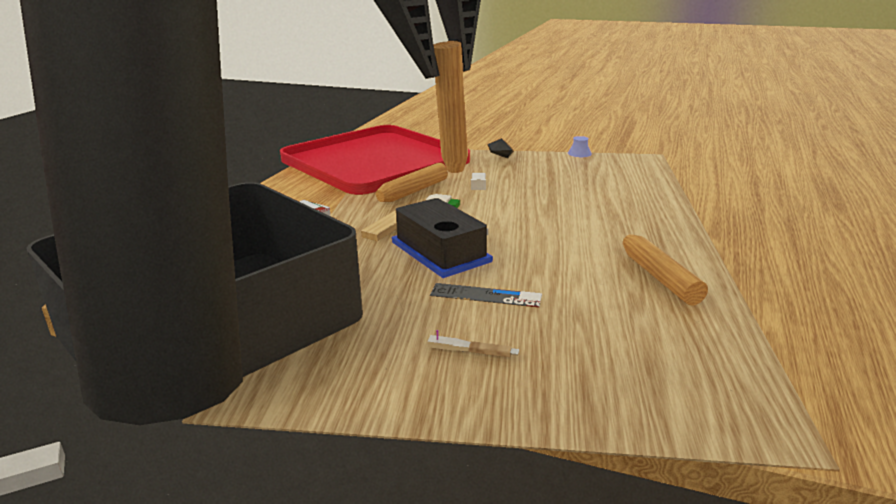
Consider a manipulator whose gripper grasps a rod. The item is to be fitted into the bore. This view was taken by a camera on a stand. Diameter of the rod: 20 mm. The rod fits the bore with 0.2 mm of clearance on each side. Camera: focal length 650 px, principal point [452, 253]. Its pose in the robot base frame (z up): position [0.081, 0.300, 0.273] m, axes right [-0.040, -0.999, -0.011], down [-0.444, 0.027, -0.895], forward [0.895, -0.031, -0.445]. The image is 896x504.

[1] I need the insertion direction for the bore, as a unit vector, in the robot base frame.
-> [0.00, 0.00, -1.00]
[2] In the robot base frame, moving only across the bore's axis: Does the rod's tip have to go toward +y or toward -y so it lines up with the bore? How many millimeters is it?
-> +y, 7.8 mm
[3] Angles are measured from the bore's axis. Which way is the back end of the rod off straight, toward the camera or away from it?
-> Toward the camera, by 5.0°.
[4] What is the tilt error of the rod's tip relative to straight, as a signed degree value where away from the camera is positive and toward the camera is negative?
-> +5.0°
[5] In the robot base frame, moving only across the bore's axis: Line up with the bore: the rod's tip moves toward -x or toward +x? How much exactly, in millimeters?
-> +x, 10.5 mm
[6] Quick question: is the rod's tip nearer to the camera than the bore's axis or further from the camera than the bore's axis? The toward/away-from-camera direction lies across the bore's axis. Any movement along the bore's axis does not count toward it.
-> Nearer
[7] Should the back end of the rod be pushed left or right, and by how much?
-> Right, 3.5°
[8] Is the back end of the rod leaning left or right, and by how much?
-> Left, 3.5°
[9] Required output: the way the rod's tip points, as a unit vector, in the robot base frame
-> [0.09, -0.06, -0.99]
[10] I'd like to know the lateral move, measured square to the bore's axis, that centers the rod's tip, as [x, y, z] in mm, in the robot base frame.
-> [10.5, 7.8, 0.0]
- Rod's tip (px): [455, 169]
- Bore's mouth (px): [446, 226]
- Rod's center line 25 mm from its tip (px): [453, 138]
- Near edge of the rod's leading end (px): [456, 173]
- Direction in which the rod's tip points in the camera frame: [0.07, 0.85, 0.52]
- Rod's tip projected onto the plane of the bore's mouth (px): [456, 231]
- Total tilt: 6.2°
